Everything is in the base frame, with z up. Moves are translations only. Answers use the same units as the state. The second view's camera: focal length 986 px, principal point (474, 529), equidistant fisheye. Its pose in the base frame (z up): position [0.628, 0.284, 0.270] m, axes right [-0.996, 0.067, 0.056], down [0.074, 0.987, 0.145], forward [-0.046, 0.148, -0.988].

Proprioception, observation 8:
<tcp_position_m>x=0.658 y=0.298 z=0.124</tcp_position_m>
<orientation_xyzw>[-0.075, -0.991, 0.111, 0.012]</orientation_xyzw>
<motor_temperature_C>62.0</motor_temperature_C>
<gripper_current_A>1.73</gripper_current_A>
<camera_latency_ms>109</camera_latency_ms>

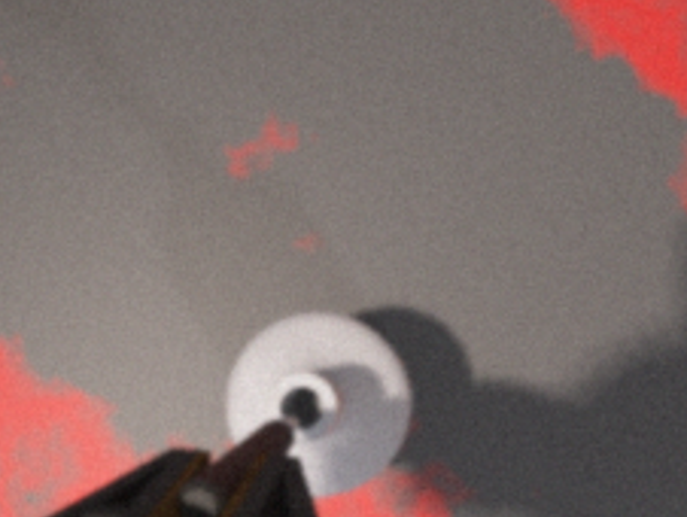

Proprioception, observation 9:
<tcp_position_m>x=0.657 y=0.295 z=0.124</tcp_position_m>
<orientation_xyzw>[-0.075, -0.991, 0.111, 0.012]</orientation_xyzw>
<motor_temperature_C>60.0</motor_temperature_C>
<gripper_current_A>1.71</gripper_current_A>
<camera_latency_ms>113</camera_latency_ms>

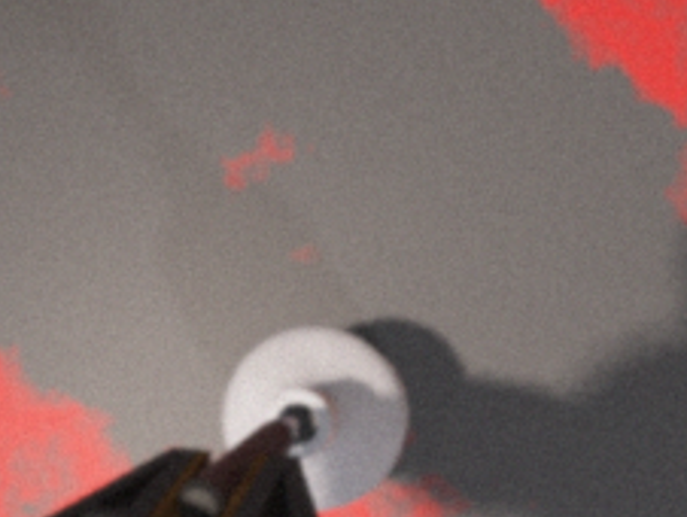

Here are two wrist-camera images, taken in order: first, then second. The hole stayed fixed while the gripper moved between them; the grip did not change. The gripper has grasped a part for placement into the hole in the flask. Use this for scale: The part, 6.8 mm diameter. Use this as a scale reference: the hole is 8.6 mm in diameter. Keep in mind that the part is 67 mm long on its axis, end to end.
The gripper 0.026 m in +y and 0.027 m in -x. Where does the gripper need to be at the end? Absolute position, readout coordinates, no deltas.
x=0.630 y=0.321 z=0.124

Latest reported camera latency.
113 ms

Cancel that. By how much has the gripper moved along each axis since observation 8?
x=-0.001 y=-0.003 z=0.000
